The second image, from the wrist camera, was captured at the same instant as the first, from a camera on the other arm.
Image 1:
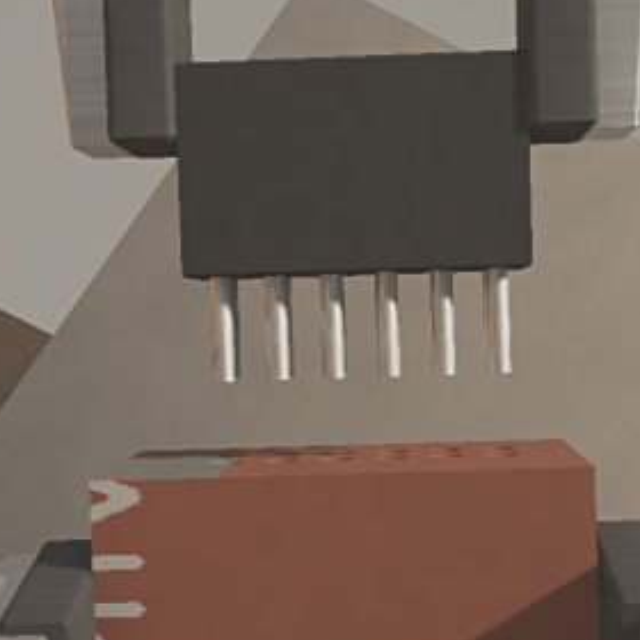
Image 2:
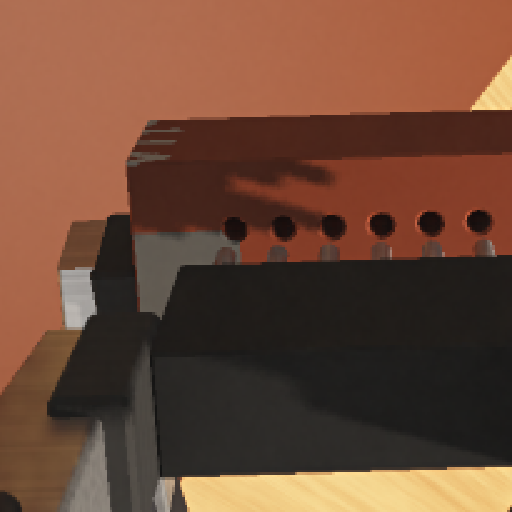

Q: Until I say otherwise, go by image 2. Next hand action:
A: It's lined up and straight, so slide it straight in.
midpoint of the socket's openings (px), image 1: (364, 455)
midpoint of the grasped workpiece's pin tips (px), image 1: (362, 375)
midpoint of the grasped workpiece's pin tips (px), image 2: (355, 276)
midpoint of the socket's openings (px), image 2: (357, 249)
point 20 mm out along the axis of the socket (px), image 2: (353, 328)
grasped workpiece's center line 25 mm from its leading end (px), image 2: (351, 390)
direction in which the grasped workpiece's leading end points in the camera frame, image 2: [-0.02, -0.28, 0.96]
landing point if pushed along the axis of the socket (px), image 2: (357, 249)
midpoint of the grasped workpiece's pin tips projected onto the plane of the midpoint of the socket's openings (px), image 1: (364, 455)
